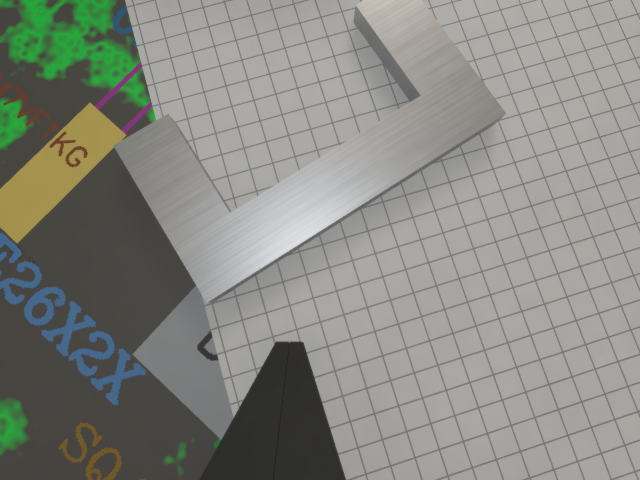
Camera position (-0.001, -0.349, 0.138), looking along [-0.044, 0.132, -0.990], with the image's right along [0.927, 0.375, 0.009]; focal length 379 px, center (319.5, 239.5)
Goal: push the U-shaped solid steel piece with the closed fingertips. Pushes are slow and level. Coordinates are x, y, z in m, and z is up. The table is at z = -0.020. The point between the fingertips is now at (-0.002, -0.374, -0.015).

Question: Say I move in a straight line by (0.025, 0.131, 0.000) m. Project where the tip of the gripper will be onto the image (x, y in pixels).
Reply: (458, 84)

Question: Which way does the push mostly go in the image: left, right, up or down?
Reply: up

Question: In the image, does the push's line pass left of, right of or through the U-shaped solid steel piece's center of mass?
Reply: Right of it

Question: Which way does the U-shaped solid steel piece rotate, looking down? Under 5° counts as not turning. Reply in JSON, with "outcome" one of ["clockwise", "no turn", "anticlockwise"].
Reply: {"outcome": "anticlockwise"}
